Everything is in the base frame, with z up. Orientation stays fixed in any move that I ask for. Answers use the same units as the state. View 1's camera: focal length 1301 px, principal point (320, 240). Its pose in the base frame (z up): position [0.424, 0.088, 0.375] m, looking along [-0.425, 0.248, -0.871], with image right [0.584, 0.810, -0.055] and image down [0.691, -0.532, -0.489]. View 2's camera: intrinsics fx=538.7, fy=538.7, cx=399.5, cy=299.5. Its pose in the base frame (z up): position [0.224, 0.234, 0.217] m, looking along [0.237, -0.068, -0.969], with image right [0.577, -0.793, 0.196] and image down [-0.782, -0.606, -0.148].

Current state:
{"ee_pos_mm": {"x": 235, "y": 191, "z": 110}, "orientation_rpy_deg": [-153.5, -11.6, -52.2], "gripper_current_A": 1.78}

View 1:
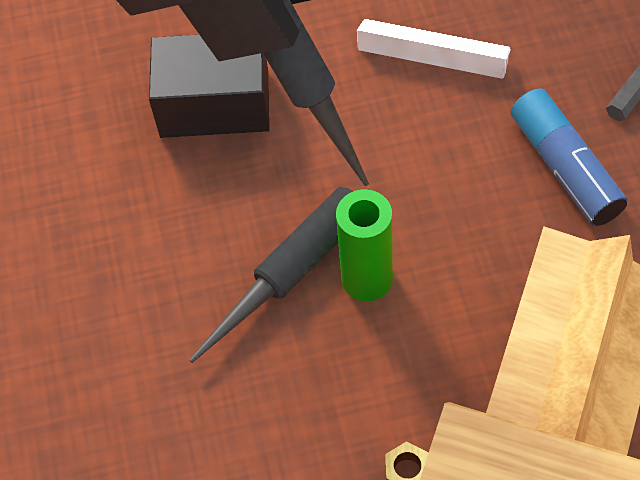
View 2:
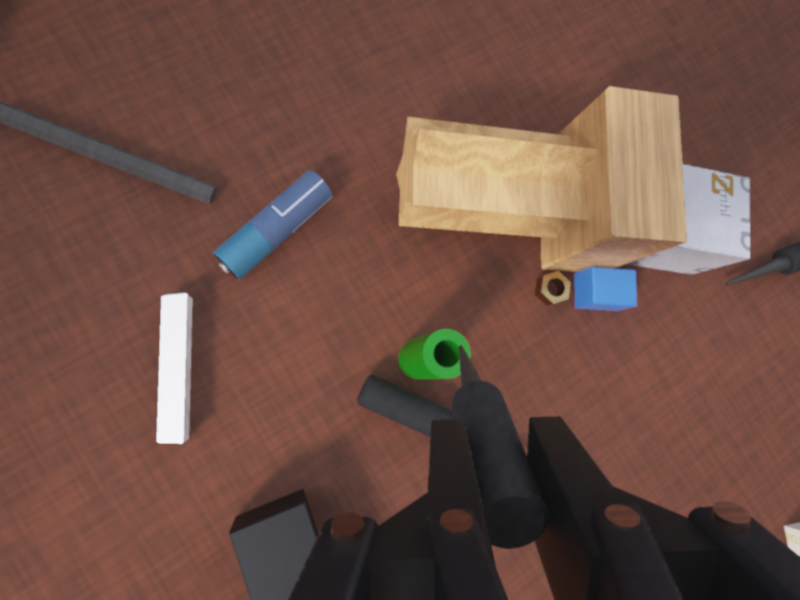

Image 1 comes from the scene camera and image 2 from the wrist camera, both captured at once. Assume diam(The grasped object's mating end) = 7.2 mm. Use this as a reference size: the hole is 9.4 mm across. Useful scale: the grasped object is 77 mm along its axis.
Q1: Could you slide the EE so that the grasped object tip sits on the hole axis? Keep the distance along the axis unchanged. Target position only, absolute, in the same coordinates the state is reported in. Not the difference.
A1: {"x": 234, "y": 190, "z": 110}
